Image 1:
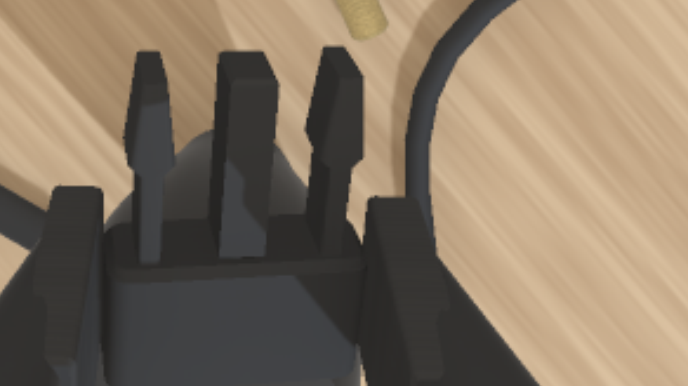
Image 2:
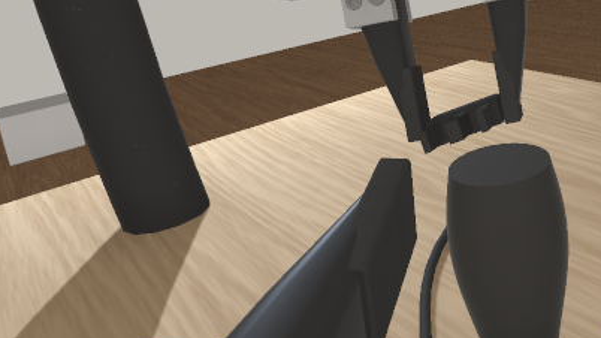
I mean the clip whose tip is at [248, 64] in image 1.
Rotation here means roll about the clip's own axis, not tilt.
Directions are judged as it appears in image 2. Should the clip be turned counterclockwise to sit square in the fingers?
No

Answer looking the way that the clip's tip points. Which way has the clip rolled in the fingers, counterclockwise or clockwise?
Clockwise
